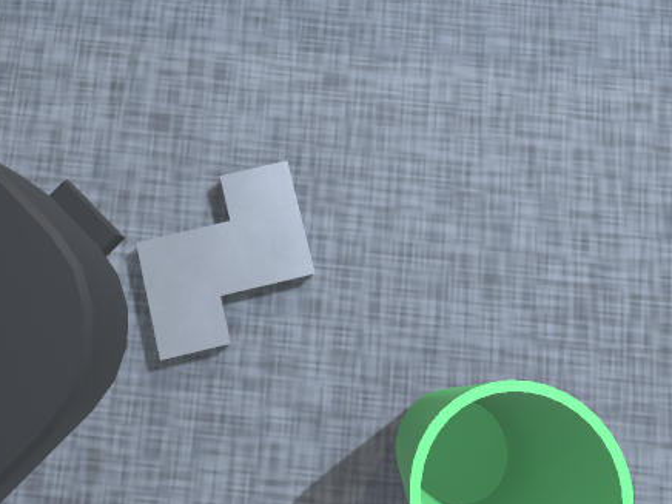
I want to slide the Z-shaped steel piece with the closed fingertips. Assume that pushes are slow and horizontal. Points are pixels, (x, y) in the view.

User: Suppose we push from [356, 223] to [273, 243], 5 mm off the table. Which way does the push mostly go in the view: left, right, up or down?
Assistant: left

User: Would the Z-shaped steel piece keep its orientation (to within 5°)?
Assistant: Yes
